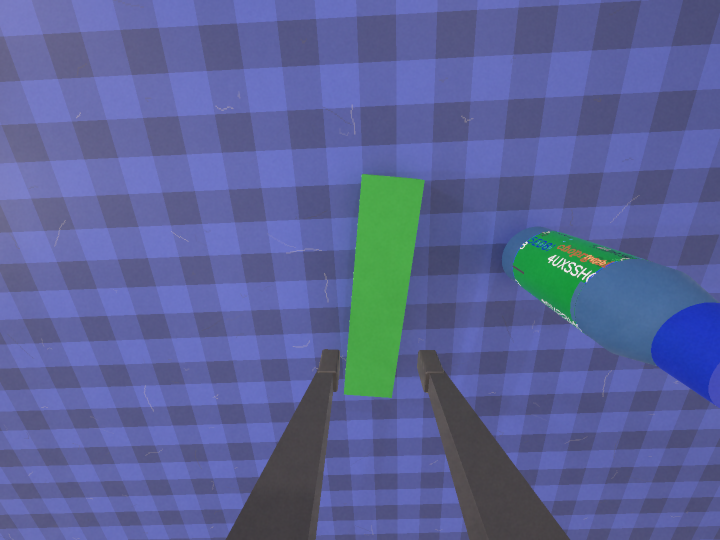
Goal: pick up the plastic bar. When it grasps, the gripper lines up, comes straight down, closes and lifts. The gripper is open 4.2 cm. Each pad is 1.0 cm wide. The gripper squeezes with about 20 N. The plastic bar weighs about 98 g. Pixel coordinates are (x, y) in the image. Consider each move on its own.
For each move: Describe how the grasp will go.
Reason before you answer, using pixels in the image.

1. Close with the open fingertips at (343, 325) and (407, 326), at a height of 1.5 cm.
Way in: clear.
The fingers overlap it by 0.7 cm from their tips.
Width at the pads: 3.4 cm
Once gripped, the pads press on it about 5° from head-on.
Weight: about 98 g
Center of mass: (377, 294), 2.1 cm horizontally from the middle of where it's gripped
The pads can hold that.
Answer: It's held firmly, and lifts cleanly.

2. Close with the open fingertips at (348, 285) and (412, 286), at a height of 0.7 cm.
Way in: clear.
The fingers overlap it by 1.5 cm from their tips.
Width at the pads: 3.4 cm
Once gripped, the pads press on it head-on.
Weight: about 98 g
Center of mass: (377, 294), 0.5 cm horizontally from the middle of where it's gripped
The pads can hold that.
Answer: It's held firmly, and lifts cleanly.

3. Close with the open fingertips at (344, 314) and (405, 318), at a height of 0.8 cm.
Way in: clear.
The fingers overlap it by 1.4 cm from their tips.
Width at the pads: 3.3 cm
Once gripped, the pads press on it head-on.
Weight: about 98 g
Center of mass: (377, 294), 1.8 cm horizontally from the middle of where it's gripped
The pads can hold that.
Answer: It's held firmly, and lifts cleanly.

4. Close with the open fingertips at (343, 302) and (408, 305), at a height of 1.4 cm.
Way in: clear.
The fingers overlap it by 0.8 cm from their tips.
Width at the pads: 3.3 cm
Once gripped, the pads press on it head-on.
Weight: about 98 g
Center of mass: (377, 294), 0.6 cm horizontally from the middle of where it's gripped
The pads can hold that.
Answer: It's held firmly, and lifts cleanly.

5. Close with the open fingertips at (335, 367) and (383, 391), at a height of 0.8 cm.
Way in: clear.
The fingers overlap it by 1.4 cm from their tips.
They meet a corner or a slope.
That's too steep for friction to hold.
Answer: It slips out as the fingers close.
